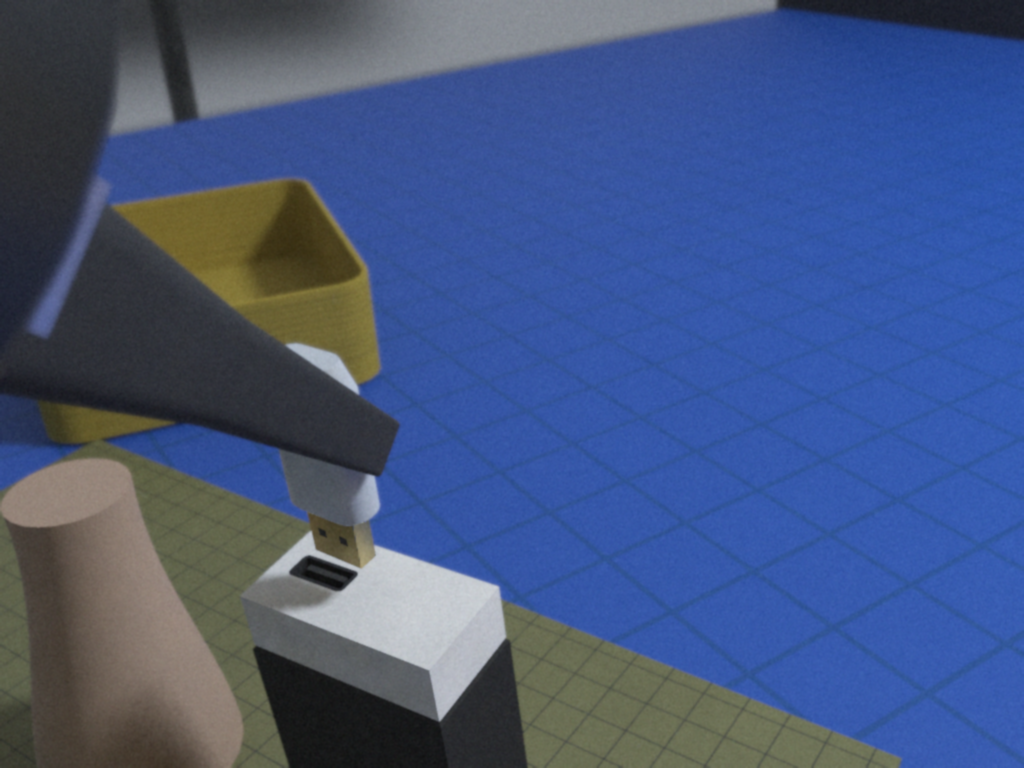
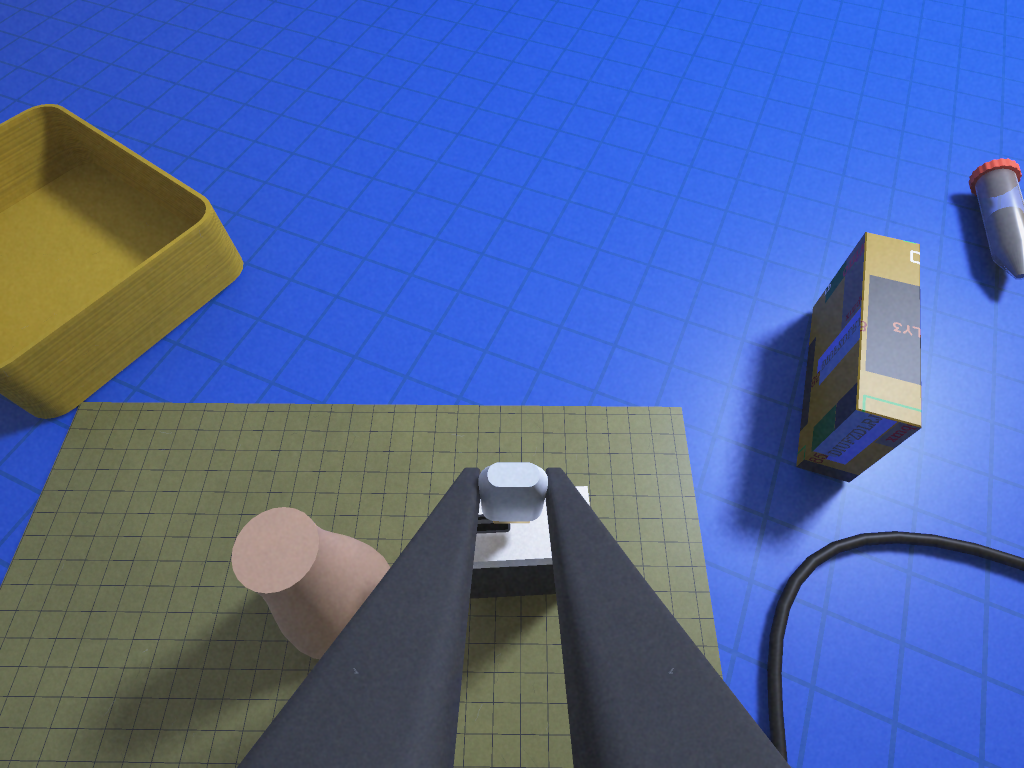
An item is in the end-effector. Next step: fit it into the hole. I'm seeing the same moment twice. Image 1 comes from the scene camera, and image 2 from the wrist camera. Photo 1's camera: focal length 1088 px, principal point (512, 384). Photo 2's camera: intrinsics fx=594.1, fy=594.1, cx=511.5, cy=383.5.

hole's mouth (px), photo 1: (323, 573)
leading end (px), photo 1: (345, 553)
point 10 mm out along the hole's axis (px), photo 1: (313, 534)
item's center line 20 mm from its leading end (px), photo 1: (327, 469)
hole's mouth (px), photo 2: (489, 523)
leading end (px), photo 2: (511, 516)
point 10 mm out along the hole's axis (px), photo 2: (488, 516)
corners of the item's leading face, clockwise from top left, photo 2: (493, 509), (529, 509), (530, 523), (493, 523)
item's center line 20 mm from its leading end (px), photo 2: (512, 499)
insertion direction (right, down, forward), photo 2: [0.00, 0.44, 0.90]
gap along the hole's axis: 7.7 mm
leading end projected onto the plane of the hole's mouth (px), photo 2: (511, 522)
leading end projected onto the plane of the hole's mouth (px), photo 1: (352, 583)
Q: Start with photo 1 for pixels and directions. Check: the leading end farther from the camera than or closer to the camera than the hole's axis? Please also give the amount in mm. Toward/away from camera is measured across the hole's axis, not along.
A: 5.5 mm closer
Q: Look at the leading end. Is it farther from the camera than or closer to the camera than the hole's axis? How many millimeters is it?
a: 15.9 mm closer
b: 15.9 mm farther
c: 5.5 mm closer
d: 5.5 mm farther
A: c
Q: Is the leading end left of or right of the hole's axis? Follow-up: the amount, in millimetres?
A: 5.1 mm right
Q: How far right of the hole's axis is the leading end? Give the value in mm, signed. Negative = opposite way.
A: +5.1
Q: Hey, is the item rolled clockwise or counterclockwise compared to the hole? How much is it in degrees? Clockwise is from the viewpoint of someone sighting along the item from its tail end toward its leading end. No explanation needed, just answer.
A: 3.0 deg clockwise
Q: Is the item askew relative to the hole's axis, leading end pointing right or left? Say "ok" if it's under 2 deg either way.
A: ok
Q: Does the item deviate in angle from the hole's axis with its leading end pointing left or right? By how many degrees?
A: 0.9 deg left
